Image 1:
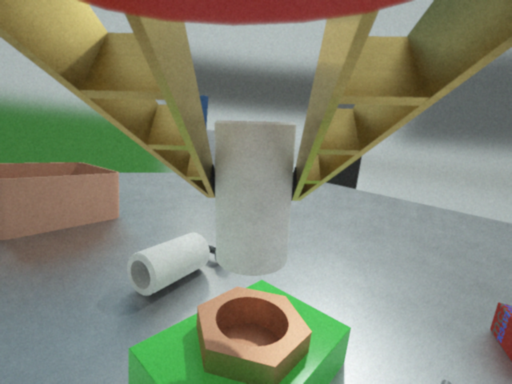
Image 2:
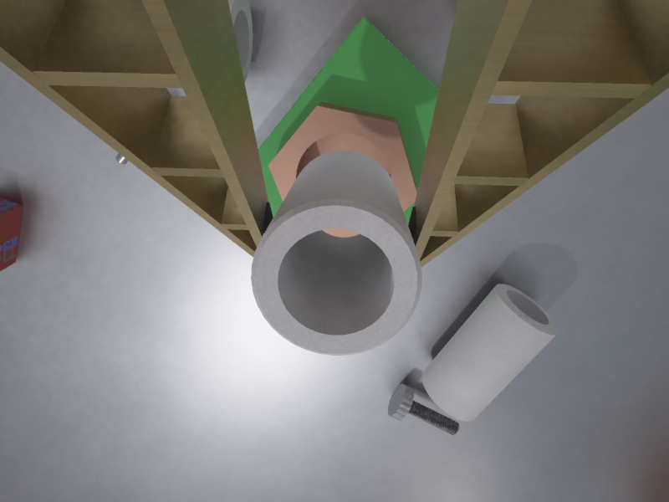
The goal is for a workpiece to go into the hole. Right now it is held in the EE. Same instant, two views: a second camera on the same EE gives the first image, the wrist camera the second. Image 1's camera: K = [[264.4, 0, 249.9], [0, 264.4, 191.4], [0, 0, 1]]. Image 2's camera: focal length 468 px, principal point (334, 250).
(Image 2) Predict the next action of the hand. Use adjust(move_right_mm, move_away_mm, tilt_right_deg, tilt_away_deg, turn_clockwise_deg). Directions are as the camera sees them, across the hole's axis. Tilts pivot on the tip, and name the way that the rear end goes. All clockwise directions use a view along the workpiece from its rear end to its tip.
adjust(-2.6, 3.8, -3, 5, 0)

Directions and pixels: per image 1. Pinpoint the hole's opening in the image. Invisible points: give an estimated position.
(252, 318)

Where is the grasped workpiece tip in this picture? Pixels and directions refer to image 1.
(251, 255)

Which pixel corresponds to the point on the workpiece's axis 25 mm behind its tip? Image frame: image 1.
(253, 206)

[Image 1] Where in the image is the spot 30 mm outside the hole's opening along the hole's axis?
(257, 265)

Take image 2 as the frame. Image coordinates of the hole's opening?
(343, 181)

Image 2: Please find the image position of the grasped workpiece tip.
(343, 203)

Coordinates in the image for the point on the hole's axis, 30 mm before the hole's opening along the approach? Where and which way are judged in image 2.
(334, 205)

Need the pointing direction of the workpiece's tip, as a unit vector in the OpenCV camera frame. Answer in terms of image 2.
[0.04, -0.35, 0.94]

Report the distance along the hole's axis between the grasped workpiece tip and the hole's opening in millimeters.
36 mm

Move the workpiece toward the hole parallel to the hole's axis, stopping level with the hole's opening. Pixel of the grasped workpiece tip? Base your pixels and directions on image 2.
(352, 174)

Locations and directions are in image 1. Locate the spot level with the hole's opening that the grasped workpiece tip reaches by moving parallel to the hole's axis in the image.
(245, 321)
